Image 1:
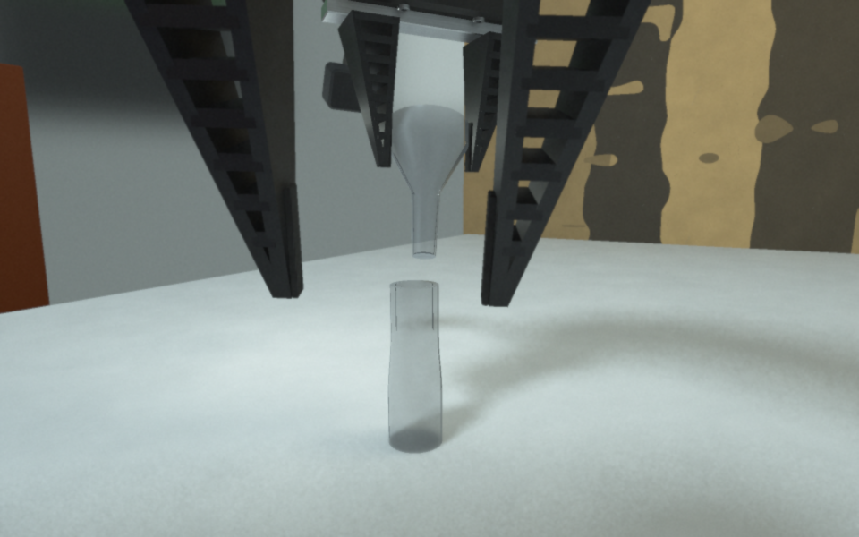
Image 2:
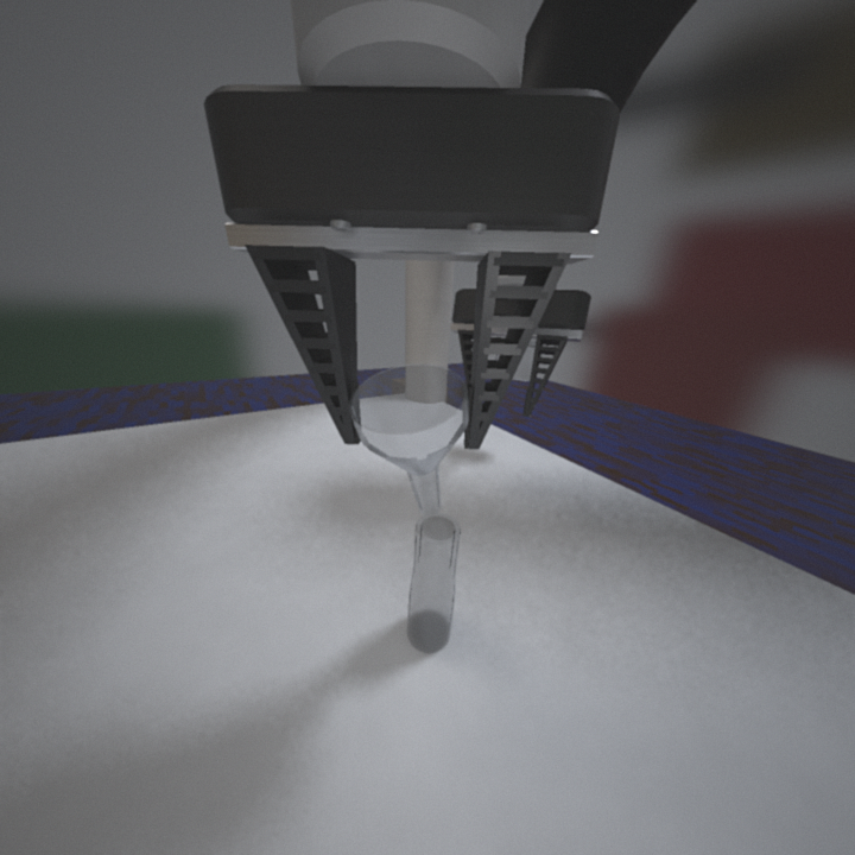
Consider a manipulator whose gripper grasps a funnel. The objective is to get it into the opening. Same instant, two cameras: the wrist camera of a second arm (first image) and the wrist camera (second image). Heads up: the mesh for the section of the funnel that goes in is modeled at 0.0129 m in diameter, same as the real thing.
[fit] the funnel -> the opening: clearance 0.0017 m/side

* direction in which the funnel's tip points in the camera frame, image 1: [-0.03, 0.98, -0.22]
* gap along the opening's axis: 12.0 mm
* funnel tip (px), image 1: (423, 256)
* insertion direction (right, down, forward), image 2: [-0.07, 0.92, 0.38]
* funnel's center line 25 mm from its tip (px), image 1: (425, 201)

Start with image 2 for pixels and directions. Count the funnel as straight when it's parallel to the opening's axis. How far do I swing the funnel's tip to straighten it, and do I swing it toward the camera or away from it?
20°, toward the camera
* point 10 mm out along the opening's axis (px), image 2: (439, 509)
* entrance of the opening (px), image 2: (438, 527)
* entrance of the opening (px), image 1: (414, 284)
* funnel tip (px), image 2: (430, 505)

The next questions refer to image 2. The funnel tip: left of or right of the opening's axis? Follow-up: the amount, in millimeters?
4.5 mm left

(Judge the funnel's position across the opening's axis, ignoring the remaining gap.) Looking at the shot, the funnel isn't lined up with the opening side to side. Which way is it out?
Left
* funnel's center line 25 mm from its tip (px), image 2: (423, 469)
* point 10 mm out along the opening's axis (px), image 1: (414, 261)
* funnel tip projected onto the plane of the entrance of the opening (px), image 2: (428, 527)
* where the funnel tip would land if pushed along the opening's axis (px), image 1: (424, 283)
